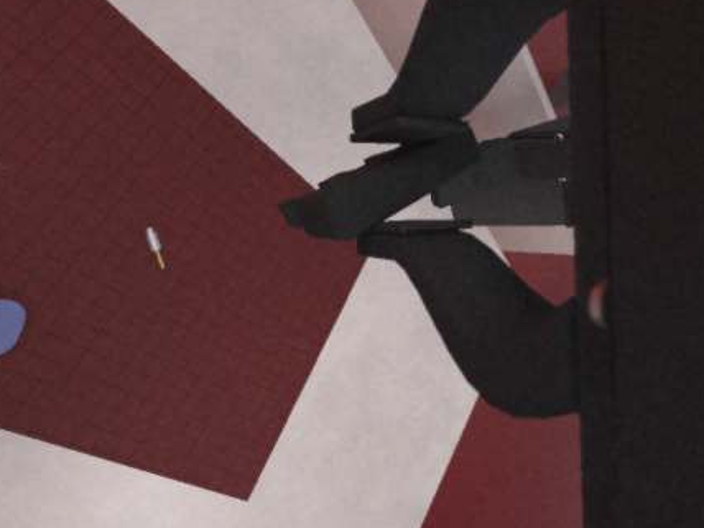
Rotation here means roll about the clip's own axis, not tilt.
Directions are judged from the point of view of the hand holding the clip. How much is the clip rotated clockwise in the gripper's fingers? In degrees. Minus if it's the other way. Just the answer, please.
-26
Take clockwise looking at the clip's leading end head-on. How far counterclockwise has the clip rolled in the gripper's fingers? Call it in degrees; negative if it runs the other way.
-26
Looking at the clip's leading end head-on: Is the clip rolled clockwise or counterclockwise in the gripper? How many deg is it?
clockwise, 26°
